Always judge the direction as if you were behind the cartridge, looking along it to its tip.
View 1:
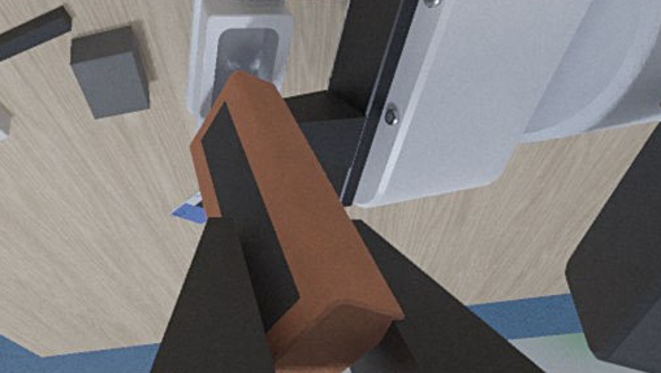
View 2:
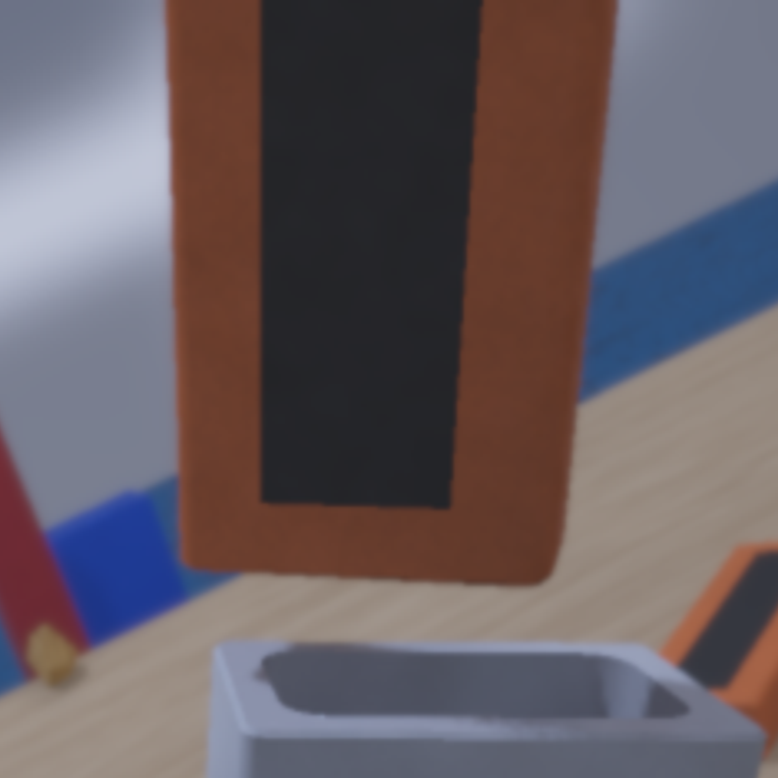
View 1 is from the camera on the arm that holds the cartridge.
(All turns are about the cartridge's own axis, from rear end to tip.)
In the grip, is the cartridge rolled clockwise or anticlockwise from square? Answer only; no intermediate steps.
clockwise
